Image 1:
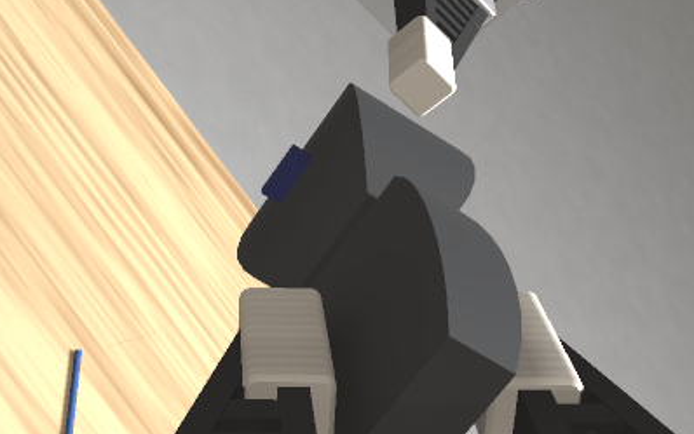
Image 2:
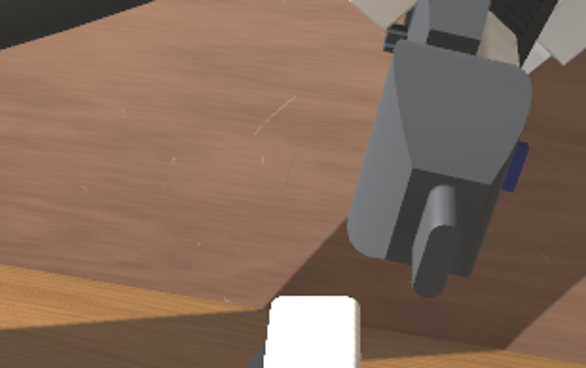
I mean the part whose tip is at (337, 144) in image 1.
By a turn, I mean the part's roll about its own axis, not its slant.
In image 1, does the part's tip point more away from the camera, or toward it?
away

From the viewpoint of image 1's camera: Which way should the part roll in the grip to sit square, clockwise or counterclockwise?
counterclockwise

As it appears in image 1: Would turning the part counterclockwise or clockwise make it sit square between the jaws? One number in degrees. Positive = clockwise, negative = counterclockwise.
-32

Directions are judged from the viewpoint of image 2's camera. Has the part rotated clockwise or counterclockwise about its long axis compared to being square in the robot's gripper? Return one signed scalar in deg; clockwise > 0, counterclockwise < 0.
-32

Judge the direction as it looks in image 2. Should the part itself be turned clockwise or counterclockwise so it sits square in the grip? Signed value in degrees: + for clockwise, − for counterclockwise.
32
